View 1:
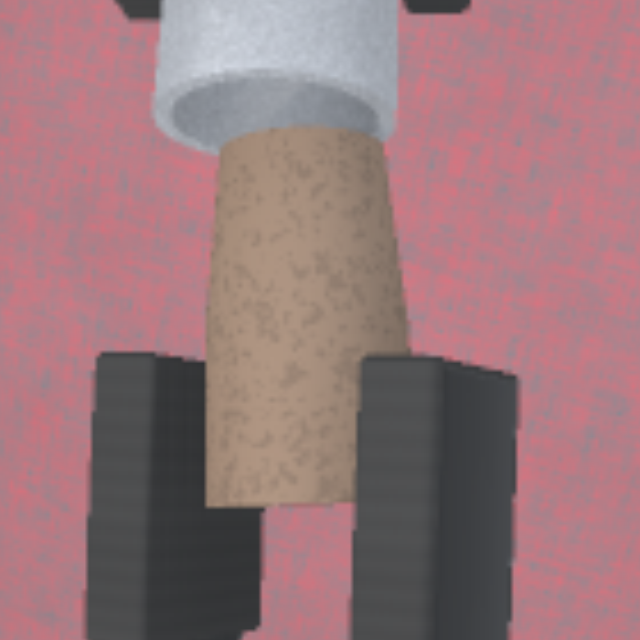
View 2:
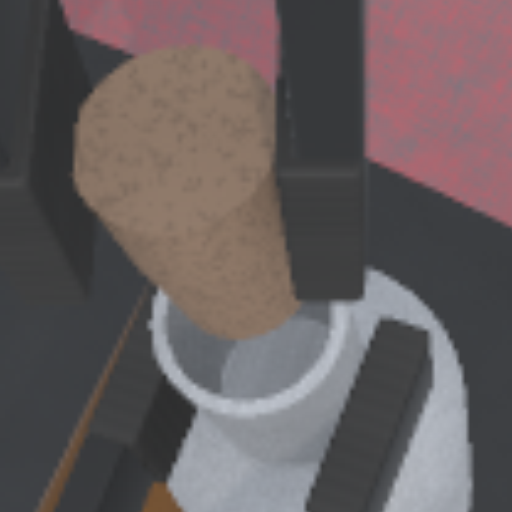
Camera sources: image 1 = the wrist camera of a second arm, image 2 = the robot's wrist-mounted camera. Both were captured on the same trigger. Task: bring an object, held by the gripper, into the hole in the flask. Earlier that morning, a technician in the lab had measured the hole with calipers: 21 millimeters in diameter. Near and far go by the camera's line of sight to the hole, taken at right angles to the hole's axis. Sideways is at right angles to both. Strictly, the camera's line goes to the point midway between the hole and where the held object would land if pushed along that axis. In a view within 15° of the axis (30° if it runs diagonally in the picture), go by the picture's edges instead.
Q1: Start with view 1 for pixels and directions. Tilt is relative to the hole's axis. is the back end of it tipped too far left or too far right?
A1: right
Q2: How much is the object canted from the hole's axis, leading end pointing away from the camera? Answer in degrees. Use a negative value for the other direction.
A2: -4
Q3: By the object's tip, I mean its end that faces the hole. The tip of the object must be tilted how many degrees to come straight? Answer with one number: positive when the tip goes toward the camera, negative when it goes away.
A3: -4°
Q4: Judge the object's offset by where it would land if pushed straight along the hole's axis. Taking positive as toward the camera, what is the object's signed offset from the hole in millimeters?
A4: -4 mm
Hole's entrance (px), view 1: (274, 120)
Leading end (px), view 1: (301, 151)
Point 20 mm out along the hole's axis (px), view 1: (265, 313)
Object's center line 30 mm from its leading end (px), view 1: (311, 442)
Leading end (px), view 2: (242, 275)
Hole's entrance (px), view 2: (247, 318)
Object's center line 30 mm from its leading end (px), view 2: (187, 164)
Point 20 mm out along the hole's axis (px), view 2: (216, 269)
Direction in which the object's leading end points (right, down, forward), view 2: [0.14, 0.17, 0.98]
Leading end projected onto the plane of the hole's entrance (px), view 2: (244, 278)
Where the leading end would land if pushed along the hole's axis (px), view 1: (302, 137)
